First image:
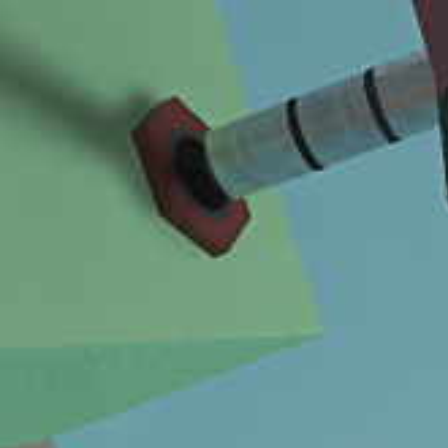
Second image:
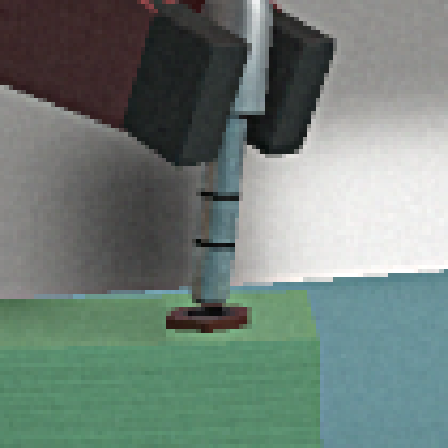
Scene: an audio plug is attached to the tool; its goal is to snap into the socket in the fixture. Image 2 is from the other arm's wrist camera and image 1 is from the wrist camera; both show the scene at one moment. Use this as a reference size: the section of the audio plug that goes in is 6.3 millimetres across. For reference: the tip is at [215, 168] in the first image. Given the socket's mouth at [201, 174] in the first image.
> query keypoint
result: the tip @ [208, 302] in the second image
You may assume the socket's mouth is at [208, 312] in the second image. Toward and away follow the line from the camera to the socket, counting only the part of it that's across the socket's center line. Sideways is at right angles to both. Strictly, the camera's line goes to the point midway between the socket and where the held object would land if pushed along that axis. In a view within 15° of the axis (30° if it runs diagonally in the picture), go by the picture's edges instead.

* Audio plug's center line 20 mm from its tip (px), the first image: [415, 94]
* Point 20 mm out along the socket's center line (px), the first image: [386, 91]
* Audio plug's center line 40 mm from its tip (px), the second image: [234, 44]
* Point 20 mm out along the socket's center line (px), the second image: [203, 184]
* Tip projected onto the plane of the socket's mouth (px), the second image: [208, 312]
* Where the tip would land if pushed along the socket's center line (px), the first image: [201, 174]

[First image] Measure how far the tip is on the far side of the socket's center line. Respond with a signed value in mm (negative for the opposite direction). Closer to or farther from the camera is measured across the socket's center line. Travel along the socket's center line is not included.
0.0

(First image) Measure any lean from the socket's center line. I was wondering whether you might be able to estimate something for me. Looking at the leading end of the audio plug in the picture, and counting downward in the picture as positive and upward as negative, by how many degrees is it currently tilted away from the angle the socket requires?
-3°

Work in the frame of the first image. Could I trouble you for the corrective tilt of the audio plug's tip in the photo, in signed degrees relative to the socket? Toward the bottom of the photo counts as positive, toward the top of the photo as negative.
+3°

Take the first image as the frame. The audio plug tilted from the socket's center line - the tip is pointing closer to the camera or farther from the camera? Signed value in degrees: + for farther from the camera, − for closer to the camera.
-7

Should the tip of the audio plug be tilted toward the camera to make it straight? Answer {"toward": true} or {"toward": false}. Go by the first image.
{"toward": false}

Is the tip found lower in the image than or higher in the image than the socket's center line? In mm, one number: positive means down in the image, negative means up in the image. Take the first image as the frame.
0.0
